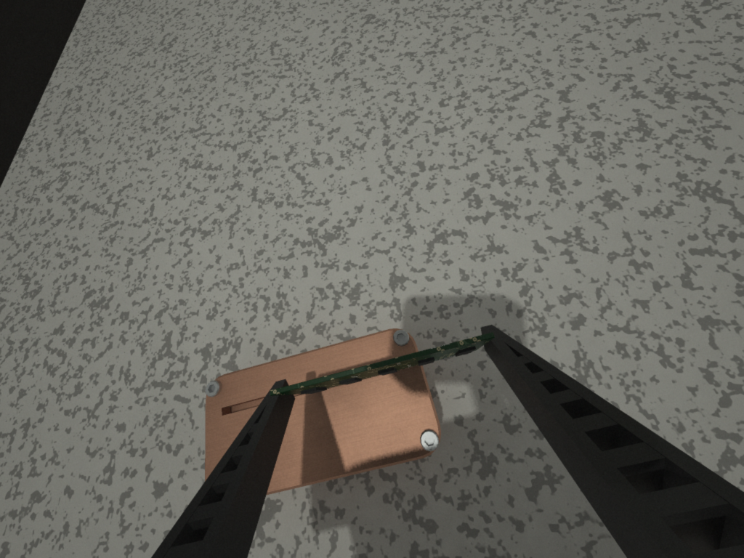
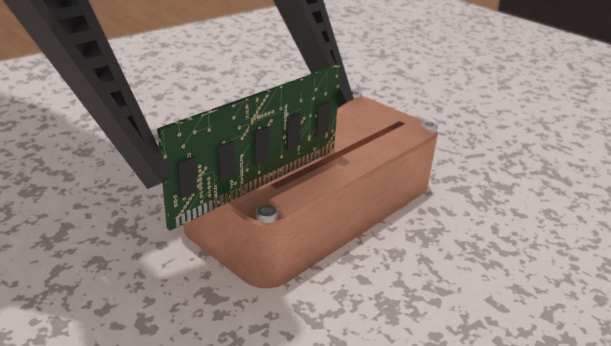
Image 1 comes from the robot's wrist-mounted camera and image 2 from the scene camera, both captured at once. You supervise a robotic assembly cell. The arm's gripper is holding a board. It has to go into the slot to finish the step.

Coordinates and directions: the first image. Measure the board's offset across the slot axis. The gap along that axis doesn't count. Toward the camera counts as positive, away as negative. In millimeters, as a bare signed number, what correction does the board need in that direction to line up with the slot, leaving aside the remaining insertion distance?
-39.8
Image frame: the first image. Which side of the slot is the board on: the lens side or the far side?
the lens side
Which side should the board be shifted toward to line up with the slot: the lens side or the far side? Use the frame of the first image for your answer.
the far side
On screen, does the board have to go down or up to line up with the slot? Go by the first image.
Down
